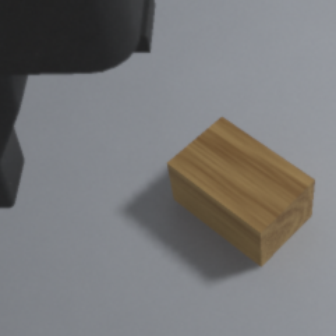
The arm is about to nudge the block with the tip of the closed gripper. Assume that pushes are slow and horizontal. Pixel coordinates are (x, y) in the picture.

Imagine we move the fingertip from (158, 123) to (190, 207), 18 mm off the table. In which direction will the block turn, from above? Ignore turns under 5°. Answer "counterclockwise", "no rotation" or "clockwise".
counterclockwise

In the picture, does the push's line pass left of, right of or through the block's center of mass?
Left of it

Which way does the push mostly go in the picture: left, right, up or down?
down
